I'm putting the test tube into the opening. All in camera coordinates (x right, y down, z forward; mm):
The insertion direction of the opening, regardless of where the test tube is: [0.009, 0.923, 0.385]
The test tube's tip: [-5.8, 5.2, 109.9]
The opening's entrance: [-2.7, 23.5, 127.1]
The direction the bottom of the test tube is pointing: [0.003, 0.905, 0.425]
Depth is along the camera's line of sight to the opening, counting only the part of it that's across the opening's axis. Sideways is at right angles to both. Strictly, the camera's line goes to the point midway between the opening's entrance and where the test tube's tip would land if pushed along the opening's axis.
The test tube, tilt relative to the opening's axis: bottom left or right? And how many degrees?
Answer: 0°

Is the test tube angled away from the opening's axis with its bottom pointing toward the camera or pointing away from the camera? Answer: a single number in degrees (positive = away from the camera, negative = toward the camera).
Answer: 3

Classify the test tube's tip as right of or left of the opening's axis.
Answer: Left

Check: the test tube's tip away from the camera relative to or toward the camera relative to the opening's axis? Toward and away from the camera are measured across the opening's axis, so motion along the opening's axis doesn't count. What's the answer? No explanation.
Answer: Toward
